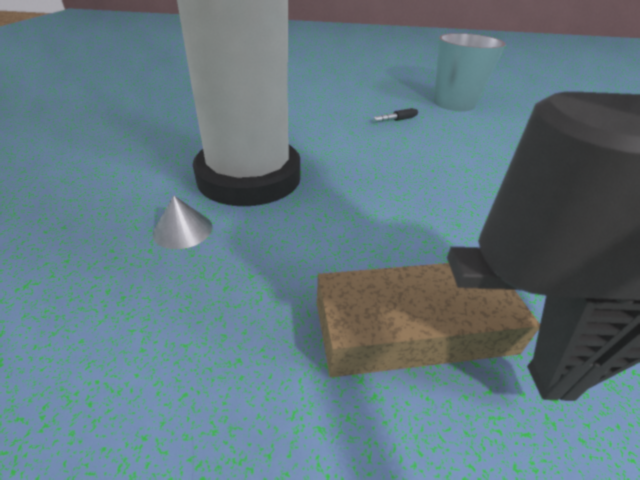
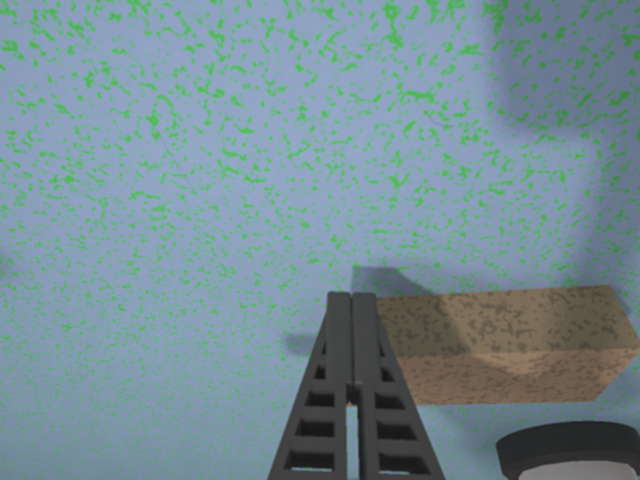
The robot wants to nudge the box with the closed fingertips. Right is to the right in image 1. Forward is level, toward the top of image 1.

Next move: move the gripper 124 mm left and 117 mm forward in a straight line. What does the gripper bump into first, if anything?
The box
